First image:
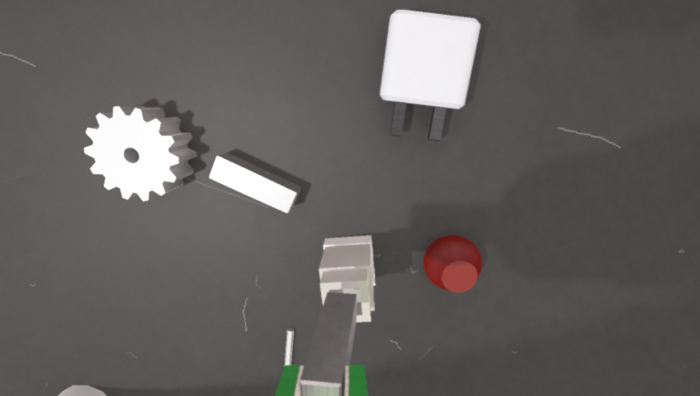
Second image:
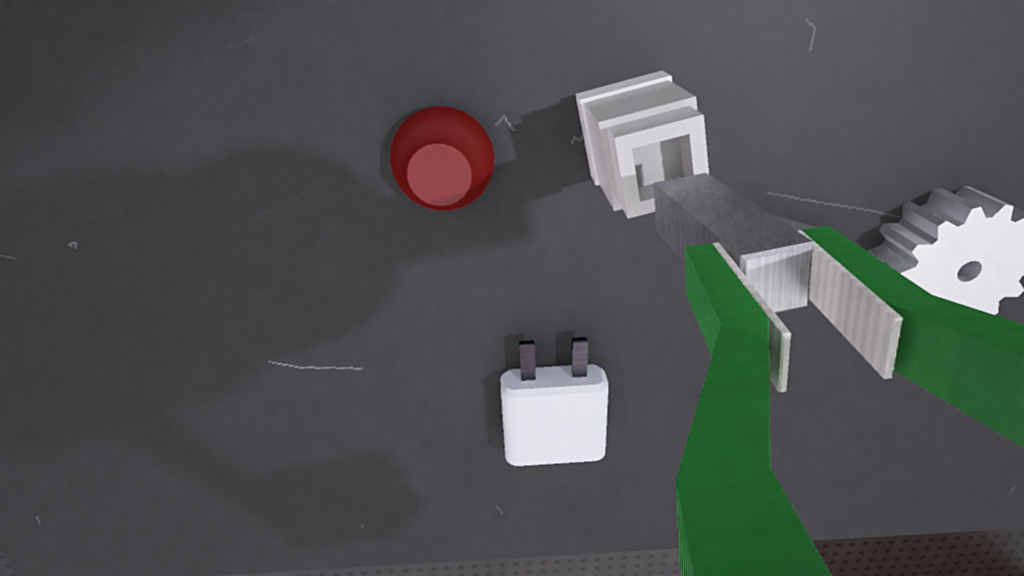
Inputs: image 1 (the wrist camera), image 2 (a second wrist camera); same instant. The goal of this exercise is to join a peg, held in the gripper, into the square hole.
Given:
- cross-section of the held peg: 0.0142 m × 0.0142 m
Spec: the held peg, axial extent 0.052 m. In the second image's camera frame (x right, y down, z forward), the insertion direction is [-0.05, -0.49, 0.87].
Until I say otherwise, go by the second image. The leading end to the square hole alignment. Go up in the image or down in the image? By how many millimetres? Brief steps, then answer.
Leading end at x=679, y=201, square hole at x=664, y=168
Gap along the axis ≈ 10.6 mm
Pushed straight in, it lands at x=668, y=188
Its miss has a component of 20.3 px down in the image
Scale that way ≈ 3.42 px/mm
Offset = 20.3 / 3.42 = 5.9 mm
Final answer: up, 5.9 mm
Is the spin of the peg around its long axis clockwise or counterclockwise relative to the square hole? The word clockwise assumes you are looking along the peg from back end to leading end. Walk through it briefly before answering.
Across its leading end, its midline runs from x=656, y=206 to x=701, y=197
Matched to the square hole, that would run from x=656, y=208 to x=701, y=195
So it's rolled about 5° clockwise
Final answer: clockwise
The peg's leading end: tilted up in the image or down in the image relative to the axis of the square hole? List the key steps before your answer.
Leading end at x=679, y=201
50 mm back along its center line: x=773, y=280
If it were straight, that would be at x=755, y=292
The difference has a component of 11.8 px up in the image
At about 4.61 px/mm, that's 11.8 / 4.61 = 2.6 mm
Its back end leans asin(2.6 / 50) = 3° that way, so its leading end points down in the image
Final answer: down
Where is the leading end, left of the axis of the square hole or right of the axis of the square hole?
right
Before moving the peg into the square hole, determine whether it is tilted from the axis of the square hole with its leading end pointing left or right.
left
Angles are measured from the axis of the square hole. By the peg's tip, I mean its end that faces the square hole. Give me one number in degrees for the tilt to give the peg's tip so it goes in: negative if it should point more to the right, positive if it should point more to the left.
-4°
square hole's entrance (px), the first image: x=345, y=302
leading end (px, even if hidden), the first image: x=342, y=304
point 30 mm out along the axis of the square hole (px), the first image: x=341, y=343
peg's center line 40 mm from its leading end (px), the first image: x=327, y=372
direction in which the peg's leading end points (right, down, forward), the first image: [0.11, -0.31, 0.94]
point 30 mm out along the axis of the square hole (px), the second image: x=698, y=207
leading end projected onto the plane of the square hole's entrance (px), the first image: x=343, y=292
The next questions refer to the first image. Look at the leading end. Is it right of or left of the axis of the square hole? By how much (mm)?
left, 1.6 mm
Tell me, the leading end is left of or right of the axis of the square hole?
left
